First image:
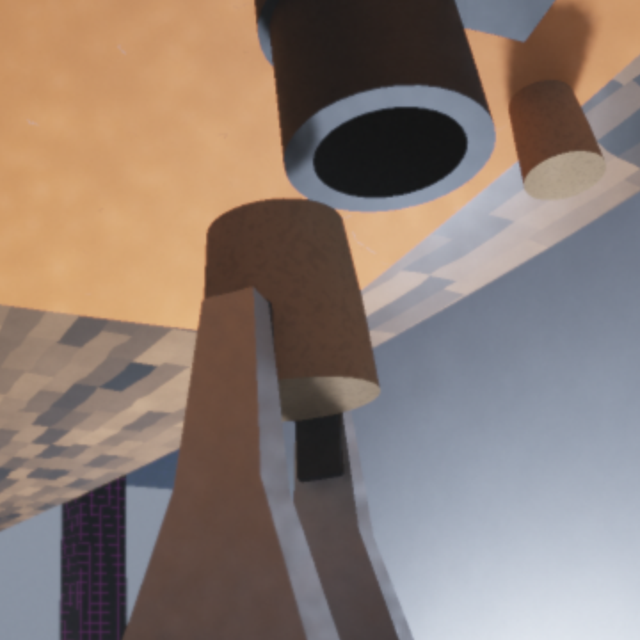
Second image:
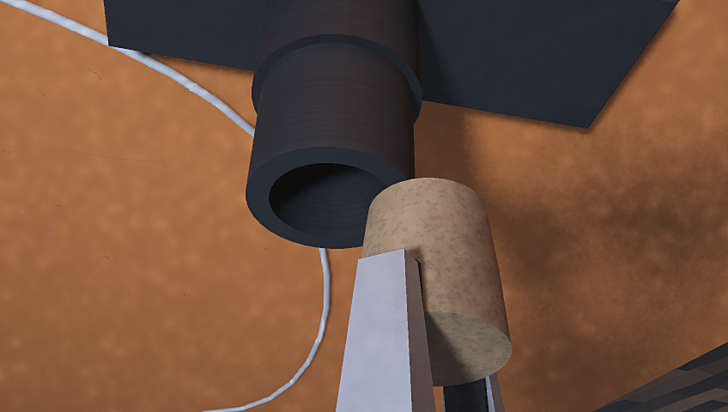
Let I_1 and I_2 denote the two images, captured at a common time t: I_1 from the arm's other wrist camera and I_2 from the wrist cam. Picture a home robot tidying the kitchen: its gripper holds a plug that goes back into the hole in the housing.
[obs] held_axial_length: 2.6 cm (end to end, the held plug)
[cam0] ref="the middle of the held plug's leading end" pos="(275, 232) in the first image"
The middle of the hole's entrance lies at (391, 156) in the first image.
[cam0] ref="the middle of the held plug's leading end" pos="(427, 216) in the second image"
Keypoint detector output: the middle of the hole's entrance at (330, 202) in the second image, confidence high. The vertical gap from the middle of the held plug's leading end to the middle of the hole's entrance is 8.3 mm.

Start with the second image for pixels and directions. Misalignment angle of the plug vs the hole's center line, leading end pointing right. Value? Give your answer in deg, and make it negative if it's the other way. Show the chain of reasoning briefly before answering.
Leading end at (427, 216)
20 mm back along its center line: (428, 317)
If it were straight, that would be at (431, 320)
The difference has a component of 3.2 px left
At about 6.38 px/mm, that's 3.2 / 6.38 = 0.5 mm
Its back end leans asin(0.5 / 20) = 1° that way, so its leading end points right
Answer: 1
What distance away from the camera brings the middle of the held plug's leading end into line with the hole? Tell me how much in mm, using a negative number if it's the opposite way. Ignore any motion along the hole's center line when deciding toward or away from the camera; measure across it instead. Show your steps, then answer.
The second image: leading end at (427, 216), hole at (330, 202)
The first image: leading end at (275, 232), hole at (391, 156)
Let g be the gap along the axis, d the offset away from the second image's camera, and s the offset to the right in the second image
s ≈ 17.7 mm
In the second image it looks 1.4 mm out along the axis: 0.8 g + 0.59 d - 0.05 s = 1.4
In the first image it looks 7.9 mm out along the axis: 0.83 g - 0.53 d - 0.17 s = 7.9
Solving: g = 8.4 mm, d = -7.5 mm
Answer: 7.5
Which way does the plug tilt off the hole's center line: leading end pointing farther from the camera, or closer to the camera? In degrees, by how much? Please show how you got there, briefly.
If it were straight, the plug would be seen about 55° from end-on
It's seen about 52° from end-on
Its back end leans 55 - 52 = 3° closer to the camera, so its leading end points farther from the camera
Answer: Farther, 3°
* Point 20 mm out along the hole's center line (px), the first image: (412, 275)
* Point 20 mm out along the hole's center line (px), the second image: (325, 294)
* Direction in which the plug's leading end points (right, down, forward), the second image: [0.05, -0.78, 0.62]
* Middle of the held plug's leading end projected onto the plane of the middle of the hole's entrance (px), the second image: (425, 179)
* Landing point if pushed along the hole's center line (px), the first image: (271, 185)
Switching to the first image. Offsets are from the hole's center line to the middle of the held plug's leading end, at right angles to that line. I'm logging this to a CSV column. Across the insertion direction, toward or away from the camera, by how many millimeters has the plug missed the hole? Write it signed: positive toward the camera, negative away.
-3.7
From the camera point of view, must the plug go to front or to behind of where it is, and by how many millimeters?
To front, 3.7 mm
